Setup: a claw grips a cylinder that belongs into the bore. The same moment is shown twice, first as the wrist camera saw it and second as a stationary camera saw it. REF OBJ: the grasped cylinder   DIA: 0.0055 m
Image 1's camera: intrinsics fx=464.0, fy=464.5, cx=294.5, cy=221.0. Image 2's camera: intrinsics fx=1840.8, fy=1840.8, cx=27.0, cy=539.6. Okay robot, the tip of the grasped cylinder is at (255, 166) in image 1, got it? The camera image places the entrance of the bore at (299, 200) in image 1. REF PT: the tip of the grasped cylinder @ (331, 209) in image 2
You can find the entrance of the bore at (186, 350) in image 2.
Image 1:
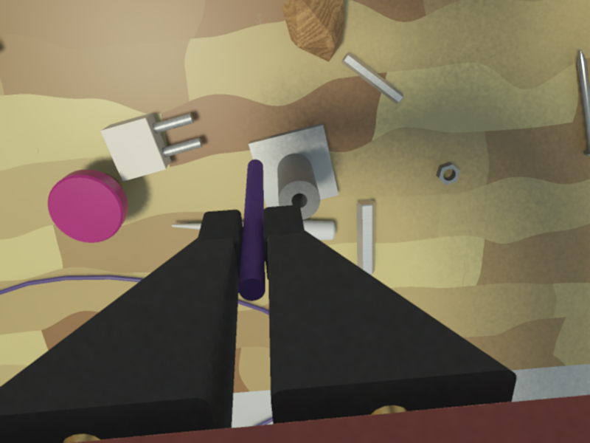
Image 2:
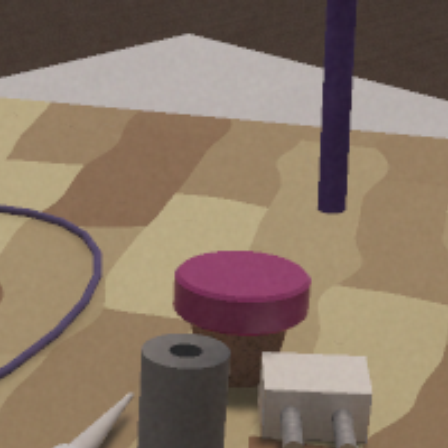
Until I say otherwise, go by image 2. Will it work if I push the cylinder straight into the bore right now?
Not yet. Swing the cylinder's tail end 3 degrees right, pivoting on its leading end. Shift the cylinder 26.1 mm left and 11.5 mm to the near side. Then slide it straight in.
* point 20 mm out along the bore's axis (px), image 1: (302, 220)
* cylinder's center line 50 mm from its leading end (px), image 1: (253, 235)
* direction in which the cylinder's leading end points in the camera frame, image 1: [-0.07, -0.44, 0.89]
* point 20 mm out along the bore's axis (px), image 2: (191, 254)
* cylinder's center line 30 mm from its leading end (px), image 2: (339, 54)
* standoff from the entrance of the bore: 26.6 mm
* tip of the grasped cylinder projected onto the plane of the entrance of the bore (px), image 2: (319, 336)
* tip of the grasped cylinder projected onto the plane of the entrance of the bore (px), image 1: (257, 146)

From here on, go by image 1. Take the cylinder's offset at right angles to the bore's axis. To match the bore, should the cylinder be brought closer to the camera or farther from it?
Farther

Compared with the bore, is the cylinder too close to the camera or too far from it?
Too close
